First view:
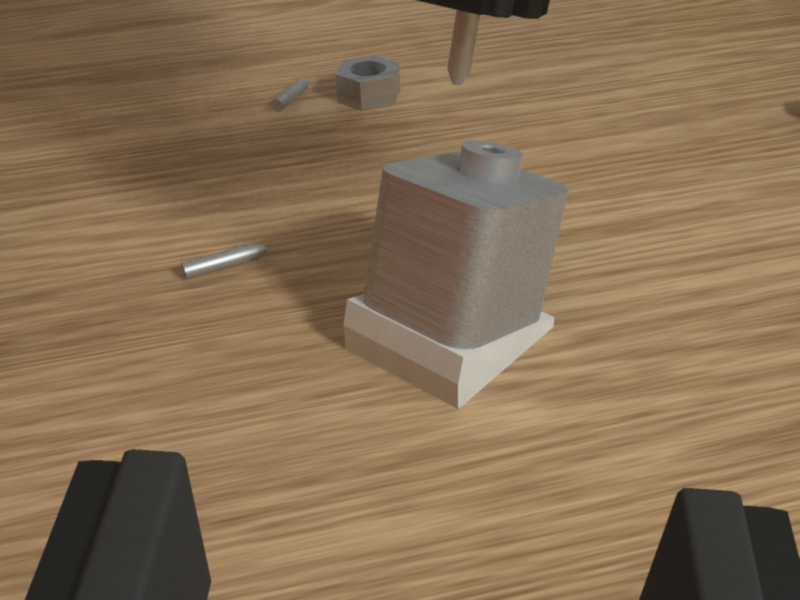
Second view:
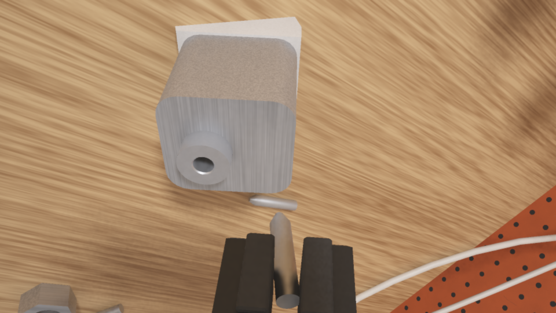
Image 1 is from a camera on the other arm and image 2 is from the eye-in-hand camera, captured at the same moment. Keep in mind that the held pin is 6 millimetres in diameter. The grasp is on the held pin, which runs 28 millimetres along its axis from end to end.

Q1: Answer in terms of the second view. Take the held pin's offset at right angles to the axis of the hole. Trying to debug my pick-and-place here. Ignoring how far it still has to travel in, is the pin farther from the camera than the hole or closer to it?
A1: Closer

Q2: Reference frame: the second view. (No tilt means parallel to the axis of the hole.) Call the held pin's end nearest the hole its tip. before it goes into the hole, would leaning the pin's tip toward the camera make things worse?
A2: no

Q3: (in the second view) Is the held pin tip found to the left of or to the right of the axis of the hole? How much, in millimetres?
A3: 25.1 mm right

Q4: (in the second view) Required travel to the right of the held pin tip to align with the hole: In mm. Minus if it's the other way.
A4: -25.1

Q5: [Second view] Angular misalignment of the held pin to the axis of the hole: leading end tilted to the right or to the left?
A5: left
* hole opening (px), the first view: [492, 149]
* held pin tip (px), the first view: [456, 83]
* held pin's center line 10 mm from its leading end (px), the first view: [462, 45]
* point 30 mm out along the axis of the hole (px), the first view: [512, 43]
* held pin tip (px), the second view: [279, 215]
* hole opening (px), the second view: [203, 165]
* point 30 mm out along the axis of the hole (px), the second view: [185, 240]
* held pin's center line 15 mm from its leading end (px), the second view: [283, 256]
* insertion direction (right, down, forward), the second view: [0.04, -0.67, 0.74]
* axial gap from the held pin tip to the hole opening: 20.7 mm
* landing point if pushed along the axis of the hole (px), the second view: [281, 165]
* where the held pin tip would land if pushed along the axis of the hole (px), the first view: [443, 161]

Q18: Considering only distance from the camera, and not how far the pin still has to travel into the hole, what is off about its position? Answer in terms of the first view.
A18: It is too close to the camera

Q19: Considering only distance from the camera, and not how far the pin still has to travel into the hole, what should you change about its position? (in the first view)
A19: Move it farther from the camera

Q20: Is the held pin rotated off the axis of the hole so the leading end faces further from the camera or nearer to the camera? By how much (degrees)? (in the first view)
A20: 8° further

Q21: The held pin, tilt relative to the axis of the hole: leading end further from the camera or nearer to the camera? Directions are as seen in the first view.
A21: further
